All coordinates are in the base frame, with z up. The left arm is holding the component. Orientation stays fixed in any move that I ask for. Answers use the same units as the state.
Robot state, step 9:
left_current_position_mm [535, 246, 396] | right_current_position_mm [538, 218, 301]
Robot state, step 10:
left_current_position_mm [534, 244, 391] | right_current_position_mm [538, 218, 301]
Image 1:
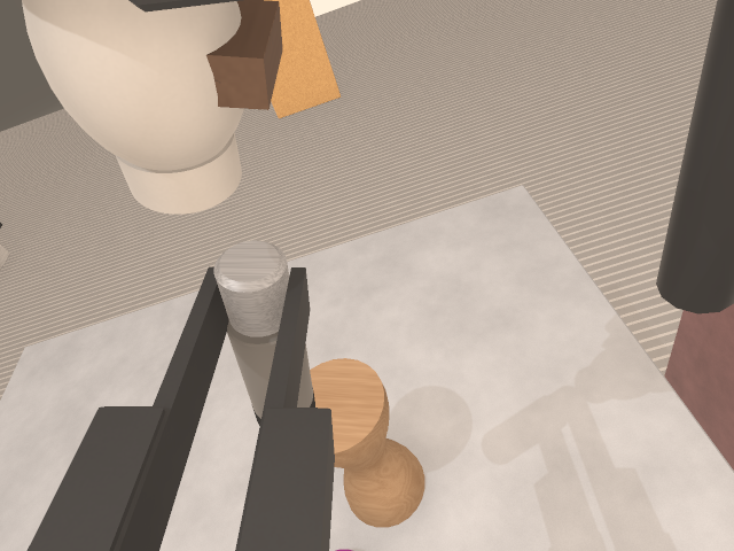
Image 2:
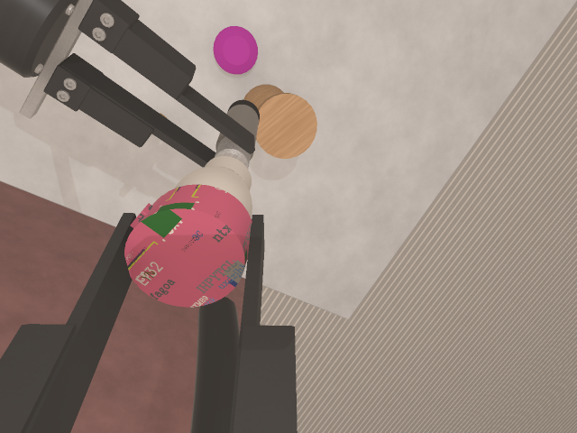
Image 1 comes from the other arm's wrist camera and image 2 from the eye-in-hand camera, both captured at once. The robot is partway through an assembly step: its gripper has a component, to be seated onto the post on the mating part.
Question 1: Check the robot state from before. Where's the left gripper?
[534, 244, 391]
